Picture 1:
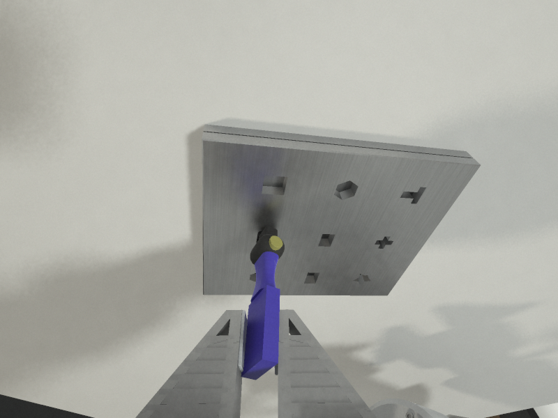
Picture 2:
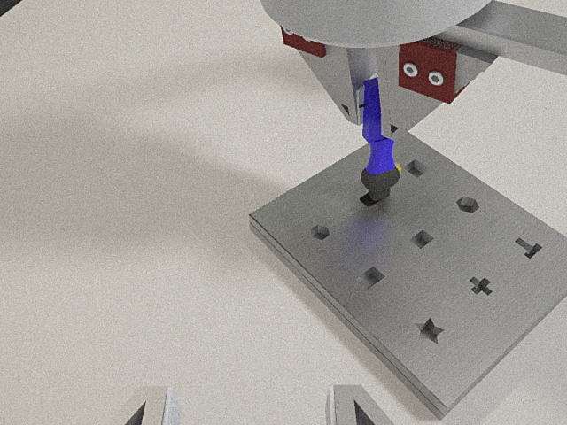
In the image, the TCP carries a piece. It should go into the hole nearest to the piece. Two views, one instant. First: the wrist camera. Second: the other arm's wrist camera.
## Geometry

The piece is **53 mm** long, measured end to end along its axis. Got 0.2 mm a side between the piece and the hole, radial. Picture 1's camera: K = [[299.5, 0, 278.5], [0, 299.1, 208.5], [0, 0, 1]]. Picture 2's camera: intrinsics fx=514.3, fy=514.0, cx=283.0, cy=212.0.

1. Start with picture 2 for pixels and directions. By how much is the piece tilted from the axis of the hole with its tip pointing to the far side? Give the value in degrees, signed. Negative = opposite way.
-4.1

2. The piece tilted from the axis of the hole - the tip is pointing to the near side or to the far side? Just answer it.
near side

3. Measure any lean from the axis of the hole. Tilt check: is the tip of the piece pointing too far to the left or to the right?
right

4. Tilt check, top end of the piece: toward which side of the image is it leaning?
Left

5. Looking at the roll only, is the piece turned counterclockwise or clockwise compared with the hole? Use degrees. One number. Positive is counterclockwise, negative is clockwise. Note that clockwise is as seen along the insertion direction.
-18.7

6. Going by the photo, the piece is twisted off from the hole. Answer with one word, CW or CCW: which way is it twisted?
CW

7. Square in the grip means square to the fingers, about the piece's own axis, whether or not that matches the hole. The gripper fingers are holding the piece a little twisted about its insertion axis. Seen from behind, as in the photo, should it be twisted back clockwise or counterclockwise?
Counterclockwise

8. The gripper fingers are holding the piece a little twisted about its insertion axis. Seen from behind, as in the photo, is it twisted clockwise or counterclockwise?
Clockwise

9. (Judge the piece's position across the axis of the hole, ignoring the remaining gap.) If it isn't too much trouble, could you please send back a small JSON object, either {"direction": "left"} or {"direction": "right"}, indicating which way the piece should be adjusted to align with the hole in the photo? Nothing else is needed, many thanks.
{"direction": "left"}

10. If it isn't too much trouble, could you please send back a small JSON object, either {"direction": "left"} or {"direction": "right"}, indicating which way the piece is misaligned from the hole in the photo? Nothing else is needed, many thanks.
{"direction": "right"}

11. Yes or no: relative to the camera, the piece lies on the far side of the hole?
Yes

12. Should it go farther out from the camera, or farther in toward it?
Farther in toward the camera, 2.3 mm.

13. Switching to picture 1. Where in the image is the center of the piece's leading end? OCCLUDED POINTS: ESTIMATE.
[268, 233]

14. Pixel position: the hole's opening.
[264, 238]

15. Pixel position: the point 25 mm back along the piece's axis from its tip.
[264, 284]

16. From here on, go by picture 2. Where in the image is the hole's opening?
[370, 198]

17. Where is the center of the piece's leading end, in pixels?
[379, 195]

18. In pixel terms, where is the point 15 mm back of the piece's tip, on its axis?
[380, 166]

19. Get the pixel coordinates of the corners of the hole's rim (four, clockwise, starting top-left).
[358, 199], [372, 189], [383, 197], [368, 207]

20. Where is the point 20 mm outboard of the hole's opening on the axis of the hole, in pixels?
[376, 163]

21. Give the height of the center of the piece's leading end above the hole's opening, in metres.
0.0006

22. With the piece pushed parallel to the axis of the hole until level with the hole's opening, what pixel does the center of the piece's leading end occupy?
[378, 195]

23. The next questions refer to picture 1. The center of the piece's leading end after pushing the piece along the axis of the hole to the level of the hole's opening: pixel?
[268, 232]
